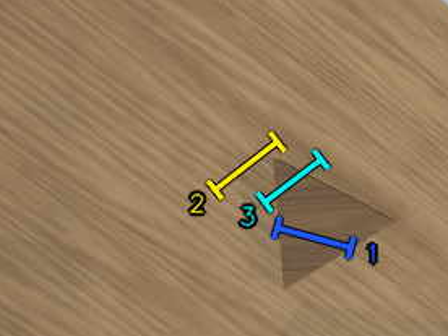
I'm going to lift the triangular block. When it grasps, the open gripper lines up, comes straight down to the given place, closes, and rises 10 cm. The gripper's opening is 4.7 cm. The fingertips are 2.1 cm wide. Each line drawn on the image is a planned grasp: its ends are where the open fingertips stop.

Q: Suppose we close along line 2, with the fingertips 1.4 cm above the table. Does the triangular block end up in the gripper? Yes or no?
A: No
